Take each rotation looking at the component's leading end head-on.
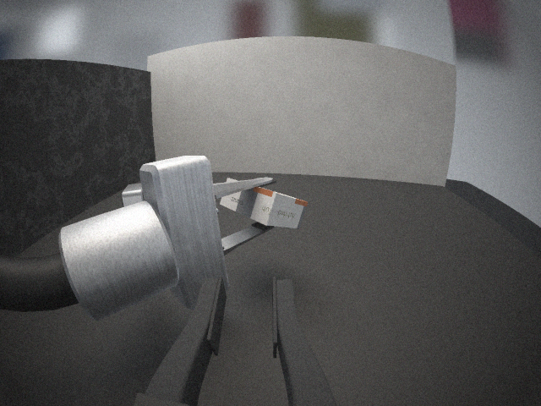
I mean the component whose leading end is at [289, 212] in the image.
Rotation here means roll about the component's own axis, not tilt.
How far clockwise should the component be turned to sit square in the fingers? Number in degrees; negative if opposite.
-24

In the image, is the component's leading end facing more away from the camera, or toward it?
toward

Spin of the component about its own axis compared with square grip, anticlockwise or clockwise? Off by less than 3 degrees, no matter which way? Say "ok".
clockwise
